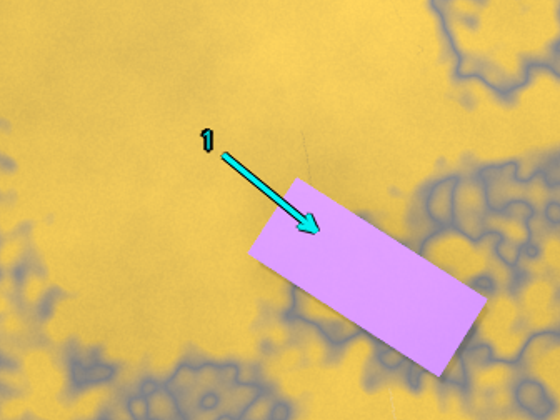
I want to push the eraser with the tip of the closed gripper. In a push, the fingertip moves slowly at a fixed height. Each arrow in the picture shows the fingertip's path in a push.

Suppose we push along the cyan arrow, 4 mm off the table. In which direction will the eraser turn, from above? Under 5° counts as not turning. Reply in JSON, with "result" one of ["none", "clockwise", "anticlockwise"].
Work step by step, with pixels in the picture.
The push goes from (224, 155) to (314, 229).
In the picture, it goes mostly right.
The center of mass is at (367, 275).
The push's line passes through the center of mass.
Pushing right, through the center of mass, slides it with almost no turn.
Answer: {"result": "none"}
